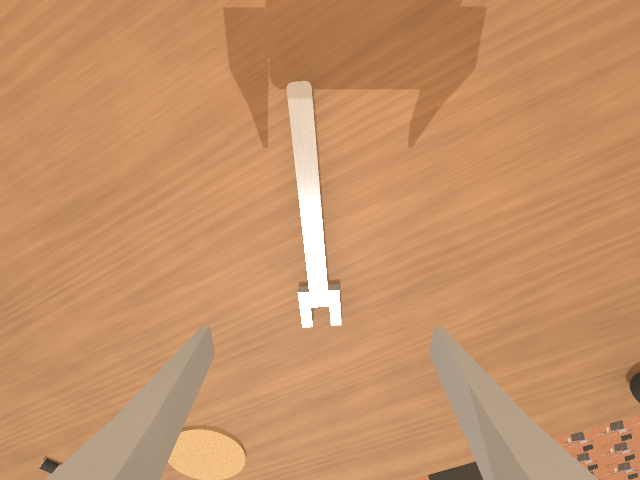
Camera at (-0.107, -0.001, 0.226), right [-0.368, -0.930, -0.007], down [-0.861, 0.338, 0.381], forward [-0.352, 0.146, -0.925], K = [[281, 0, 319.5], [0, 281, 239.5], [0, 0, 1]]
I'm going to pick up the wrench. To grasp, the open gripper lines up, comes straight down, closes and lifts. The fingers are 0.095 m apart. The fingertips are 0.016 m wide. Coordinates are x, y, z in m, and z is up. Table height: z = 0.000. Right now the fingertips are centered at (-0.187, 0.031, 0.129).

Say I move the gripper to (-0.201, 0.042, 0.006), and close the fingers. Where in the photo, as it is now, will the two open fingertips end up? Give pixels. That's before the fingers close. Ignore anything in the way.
(261, 253) and (370, 253)

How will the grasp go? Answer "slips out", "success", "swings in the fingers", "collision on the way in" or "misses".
success

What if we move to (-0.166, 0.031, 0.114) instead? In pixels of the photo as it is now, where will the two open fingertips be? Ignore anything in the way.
(201, 281) and (408, 281)

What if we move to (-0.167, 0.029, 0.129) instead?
(191, 302) and (424, 302)

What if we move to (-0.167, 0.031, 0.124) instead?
(192, 295) and (415, 295)

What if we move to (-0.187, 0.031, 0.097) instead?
(234, 297) and (410, 298)

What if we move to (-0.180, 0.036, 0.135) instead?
(185, 339) and (418, 340)

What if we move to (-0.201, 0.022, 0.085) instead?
(264, 298) and (424, 299)

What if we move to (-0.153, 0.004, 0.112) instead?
(241, 235) and (459, 235)
